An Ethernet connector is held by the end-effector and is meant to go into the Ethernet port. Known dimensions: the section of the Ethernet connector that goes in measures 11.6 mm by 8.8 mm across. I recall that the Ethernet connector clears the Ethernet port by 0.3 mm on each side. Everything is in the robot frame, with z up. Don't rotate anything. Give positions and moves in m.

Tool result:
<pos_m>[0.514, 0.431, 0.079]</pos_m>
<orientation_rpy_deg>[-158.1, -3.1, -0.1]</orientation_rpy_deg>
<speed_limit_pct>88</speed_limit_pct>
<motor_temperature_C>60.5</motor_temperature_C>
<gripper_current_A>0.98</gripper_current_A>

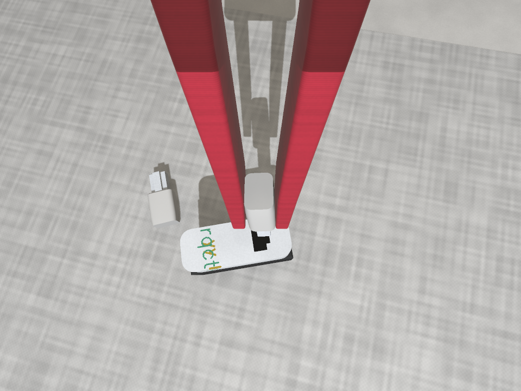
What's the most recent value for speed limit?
88%
